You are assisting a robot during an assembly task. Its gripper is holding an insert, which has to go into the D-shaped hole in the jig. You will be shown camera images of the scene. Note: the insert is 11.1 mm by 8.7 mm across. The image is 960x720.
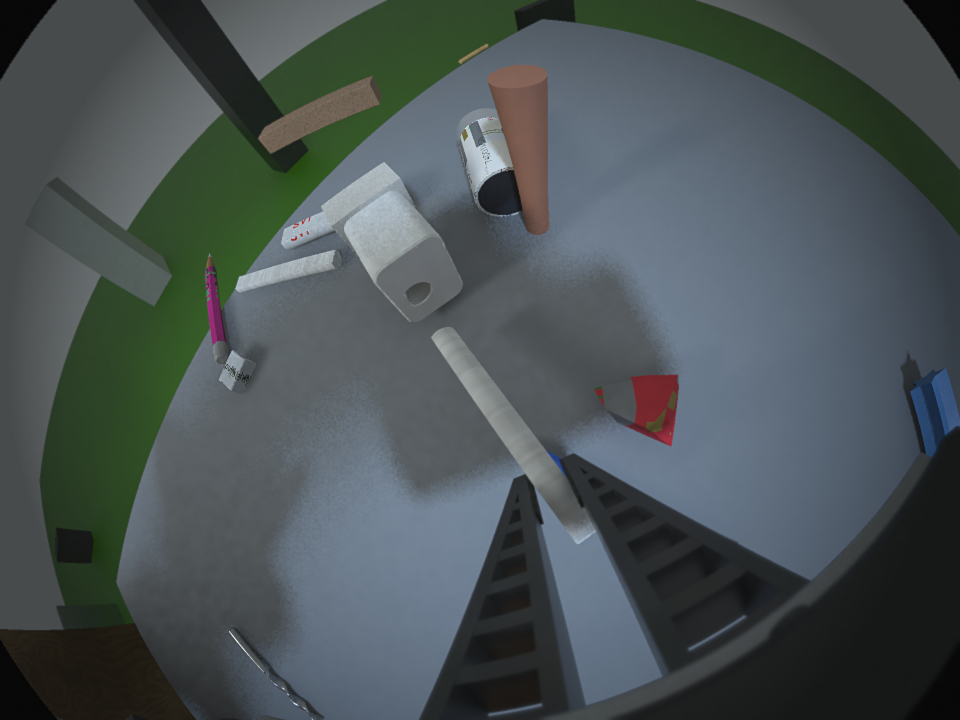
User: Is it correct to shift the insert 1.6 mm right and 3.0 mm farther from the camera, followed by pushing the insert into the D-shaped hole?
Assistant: No. That move goes the wrong way. Swing the insert's back end 10 degrees farther from the camera, pivoting on its leading end. Shift the insert 1.6 mm right and 3.0 mm closer to the camera. Then push it straight in.
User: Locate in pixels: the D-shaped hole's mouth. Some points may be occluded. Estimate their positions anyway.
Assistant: [417, 294]
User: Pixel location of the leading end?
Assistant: [442, 337]
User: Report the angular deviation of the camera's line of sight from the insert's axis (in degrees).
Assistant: 52
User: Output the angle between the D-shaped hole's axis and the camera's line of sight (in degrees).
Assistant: 53
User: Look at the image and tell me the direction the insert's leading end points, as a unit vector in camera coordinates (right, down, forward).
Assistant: [-0.52, -0.68, 0.52]
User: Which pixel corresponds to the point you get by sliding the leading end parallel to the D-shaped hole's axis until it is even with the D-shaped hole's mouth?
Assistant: [416, 300]
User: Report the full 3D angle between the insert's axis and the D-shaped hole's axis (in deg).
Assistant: 10
